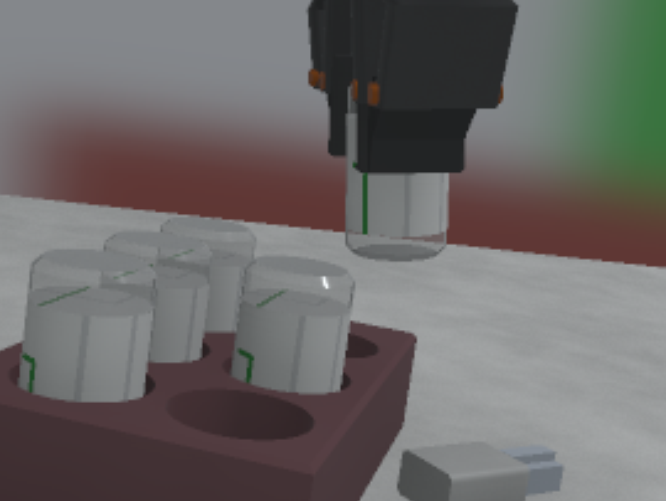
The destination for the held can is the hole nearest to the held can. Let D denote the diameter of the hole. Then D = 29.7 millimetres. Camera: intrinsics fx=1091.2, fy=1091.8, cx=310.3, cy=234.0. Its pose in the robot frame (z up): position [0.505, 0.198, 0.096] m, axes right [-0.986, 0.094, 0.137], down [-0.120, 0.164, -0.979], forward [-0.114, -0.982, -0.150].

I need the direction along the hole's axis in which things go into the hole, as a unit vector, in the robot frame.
[0.00, 0.00, -1.00]
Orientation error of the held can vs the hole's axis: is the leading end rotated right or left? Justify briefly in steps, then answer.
Leading end at (395,252)
10 mm back along its center line: (396,212)
If it were straight, that would be at (401,212)
The difference has a component of 5.1 px left
At about 4.04 px/mm, that's 5.1 / 4.04 = 1.3 mm
Its top leans asin(1.3 / 10) = 7° that way, so its leading end points right
Answer: Right
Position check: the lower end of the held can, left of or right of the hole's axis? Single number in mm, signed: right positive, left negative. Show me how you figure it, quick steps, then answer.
Leading end at (395,252), hole at (322,341)
Gap along the axis ≈ 26.4 mm
Pushed straight in, it lands at (380,354)
Its miss has a component of 59.2 px right
Scale that way ≈ 3.92 px/mm
Offset = 59.2 / 3.92 = 15.1 mm
Answer: +15.1
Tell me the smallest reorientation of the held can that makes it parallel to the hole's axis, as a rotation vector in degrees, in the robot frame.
[2, -8, 0]
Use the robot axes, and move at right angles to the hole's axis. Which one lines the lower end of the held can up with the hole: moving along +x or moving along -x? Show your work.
Move right ≈ -15.1 mm, along [-0.99, 0.17, 0.00]
Move farther from the camera ≈ 4.0 mm, along [-0.17, -0.99, 0.00]
x: -15.1 × -0.99 + 4.0 × -0.17 = 14.3 mm
Answer: +x
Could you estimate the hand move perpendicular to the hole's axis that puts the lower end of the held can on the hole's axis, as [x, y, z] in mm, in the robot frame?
[14.2, -6.5, 0.0]
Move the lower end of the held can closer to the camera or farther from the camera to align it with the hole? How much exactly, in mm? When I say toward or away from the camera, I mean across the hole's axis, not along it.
Unclear from this view: somewhere between 4.0 mm closer and 7.0 mm farther. A closer look or another angle would help.
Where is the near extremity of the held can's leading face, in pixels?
(395,261)
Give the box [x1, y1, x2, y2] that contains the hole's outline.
[265, 325, 378, 358]
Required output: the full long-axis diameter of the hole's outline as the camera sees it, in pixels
115 px
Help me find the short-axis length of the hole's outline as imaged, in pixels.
28 px
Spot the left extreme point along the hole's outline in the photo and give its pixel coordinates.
(265,332)
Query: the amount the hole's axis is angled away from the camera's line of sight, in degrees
76°
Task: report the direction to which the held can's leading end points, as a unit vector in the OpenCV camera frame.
[-0.01, 0.98, 0.19]
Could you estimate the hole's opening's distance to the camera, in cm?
28.3 cm
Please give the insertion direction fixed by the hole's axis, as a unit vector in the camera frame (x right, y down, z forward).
[-0.14, 0.98, 0.15]
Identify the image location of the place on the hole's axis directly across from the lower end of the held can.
(336,241)
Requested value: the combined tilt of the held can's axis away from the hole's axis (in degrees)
8°
